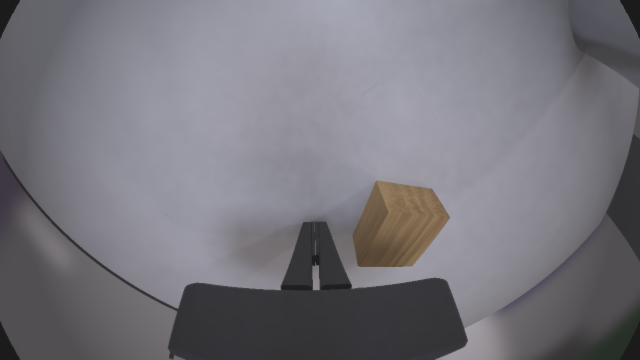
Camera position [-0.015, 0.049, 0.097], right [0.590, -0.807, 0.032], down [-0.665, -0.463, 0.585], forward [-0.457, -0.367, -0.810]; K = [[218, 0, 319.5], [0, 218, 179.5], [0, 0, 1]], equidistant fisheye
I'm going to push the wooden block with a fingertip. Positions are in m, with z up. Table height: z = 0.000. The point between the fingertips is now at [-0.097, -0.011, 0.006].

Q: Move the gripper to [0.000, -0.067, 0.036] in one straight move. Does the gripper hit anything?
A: Yes

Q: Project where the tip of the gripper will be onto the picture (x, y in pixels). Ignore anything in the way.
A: [508, 194]

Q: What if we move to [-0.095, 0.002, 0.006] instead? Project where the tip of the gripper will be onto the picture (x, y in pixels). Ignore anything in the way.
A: [298, 217]

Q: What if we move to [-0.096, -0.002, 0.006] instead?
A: [303, 220]

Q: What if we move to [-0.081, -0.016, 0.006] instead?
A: [336, 214]

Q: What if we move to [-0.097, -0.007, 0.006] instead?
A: [308, 224]

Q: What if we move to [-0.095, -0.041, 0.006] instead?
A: [351, 240]
